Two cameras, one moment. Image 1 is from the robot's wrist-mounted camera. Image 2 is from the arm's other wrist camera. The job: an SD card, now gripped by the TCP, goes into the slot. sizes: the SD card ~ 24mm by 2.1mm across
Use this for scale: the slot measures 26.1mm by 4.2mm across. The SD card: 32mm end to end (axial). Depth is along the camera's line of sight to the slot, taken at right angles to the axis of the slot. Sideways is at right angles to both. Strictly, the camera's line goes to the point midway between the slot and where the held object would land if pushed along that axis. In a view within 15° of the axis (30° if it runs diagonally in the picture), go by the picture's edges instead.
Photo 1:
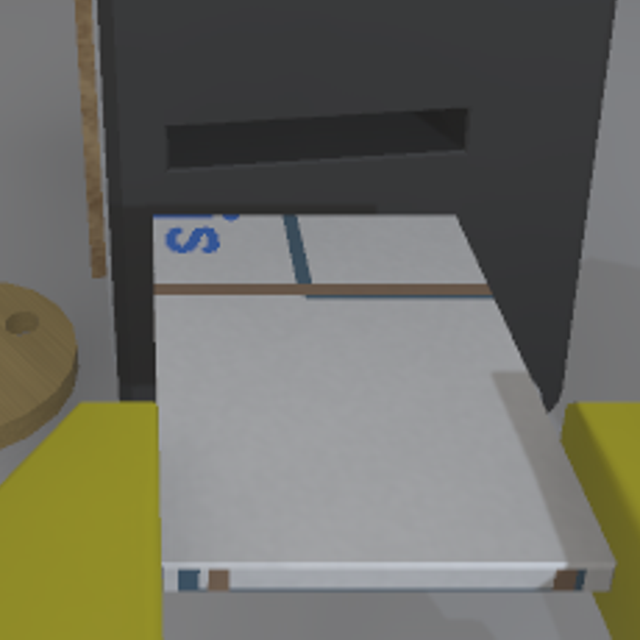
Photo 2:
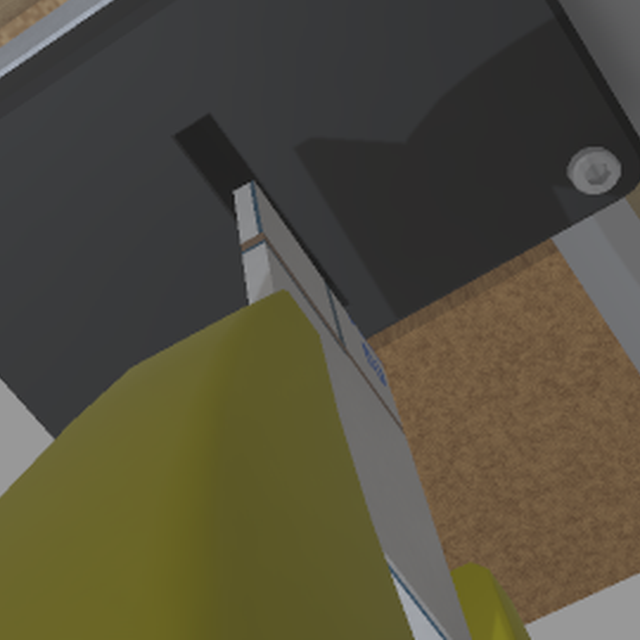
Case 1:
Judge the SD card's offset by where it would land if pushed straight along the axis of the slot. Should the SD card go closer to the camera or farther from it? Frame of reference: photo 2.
Closer

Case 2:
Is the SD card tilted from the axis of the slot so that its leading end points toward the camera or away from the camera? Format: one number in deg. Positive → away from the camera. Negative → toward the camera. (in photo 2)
-3

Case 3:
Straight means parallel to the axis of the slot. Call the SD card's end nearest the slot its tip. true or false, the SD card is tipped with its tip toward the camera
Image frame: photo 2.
true

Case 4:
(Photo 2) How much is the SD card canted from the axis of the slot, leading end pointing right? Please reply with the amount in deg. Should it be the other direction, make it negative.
-1

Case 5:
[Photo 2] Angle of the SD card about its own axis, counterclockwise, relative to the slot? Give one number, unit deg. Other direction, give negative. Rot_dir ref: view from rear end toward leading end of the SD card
-2

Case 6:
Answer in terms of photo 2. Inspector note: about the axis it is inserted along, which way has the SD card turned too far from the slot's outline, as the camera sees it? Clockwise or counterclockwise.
clockwise

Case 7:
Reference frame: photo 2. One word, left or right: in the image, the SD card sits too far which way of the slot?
right
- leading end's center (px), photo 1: (303, 224)
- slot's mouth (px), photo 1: (318, 140)
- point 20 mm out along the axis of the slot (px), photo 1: (379, 287)
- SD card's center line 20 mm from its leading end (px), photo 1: (347, 411)
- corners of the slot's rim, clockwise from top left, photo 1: (167, 128), (468, 109), (464, 151), (168, 170)
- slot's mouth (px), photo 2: (264, 223)
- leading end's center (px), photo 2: (310, 279)
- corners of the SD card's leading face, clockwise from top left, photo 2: (233, 190), (253, 179), (381, 361), (362, 371)
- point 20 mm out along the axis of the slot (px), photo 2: (280, 340)
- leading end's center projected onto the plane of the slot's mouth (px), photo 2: (300, 233)
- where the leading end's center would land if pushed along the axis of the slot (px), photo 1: (282, 166)

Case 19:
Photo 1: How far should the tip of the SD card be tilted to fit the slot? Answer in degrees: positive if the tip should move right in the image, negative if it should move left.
-3°

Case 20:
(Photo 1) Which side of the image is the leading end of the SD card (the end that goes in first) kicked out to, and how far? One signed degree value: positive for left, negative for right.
-3°
